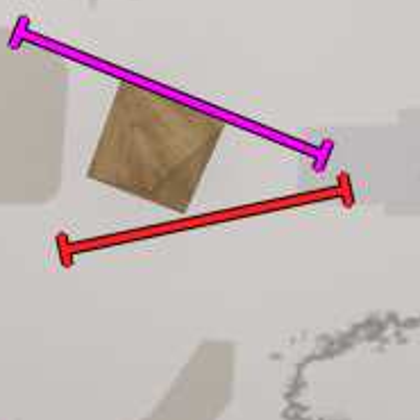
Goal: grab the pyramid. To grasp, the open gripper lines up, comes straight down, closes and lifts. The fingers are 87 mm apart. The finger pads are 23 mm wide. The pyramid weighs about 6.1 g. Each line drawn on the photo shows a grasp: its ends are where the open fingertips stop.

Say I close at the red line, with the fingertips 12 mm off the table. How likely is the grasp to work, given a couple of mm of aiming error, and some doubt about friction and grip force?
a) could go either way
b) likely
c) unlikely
c
